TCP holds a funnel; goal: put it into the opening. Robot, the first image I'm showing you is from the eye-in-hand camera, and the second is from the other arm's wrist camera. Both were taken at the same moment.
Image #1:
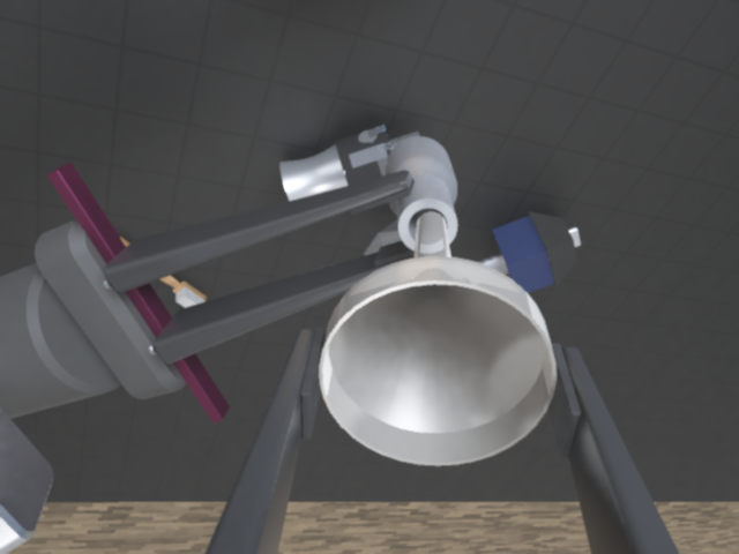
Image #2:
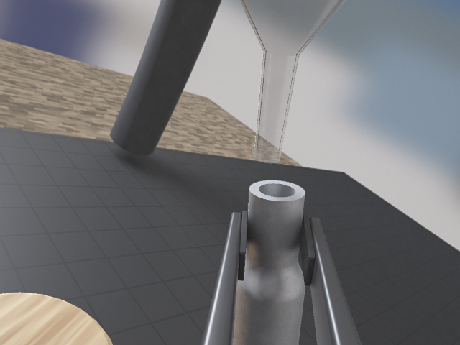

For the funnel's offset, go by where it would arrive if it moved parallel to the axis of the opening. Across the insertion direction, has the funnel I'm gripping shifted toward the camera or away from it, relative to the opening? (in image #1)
It has shifted toward the camera.
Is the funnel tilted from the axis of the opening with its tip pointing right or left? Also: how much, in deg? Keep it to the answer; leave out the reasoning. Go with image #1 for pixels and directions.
3.9 degrees right
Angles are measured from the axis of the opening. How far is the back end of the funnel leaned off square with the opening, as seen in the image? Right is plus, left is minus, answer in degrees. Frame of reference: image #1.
-3.9°
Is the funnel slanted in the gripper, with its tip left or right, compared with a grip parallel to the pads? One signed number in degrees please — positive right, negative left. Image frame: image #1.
0.0
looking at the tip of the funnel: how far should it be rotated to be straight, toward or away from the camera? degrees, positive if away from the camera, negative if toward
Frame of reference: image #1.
+4.1°
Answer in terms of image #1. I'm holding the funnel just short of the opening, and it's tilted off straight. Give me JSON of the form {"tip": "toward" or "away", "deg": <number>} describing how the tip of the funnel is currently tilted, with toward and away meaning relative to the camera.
{"tip": "toward", "deg": 4.1}
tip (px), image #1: (431, 225)
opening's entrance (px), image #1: (427, 226)
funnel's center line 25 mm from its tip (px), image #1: (432, 263)
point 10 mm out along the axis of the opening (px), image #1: (429, 237)
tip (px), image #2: (266, 158)
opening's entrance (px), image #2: (277, 190)
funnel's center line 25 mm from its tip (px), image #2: (276, 88)
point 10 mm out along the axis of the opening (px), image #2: (279, 163)
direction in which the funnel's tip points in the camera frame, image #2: [-0.09, 0.91, 0.41]
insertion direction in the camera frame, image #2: [-0.04, 0.94, 0.33]
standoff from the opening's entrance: 11.2 mm
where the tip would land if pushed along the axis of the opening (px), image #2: (264, 187)
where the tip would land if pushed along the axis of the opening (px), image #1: (429, 212)
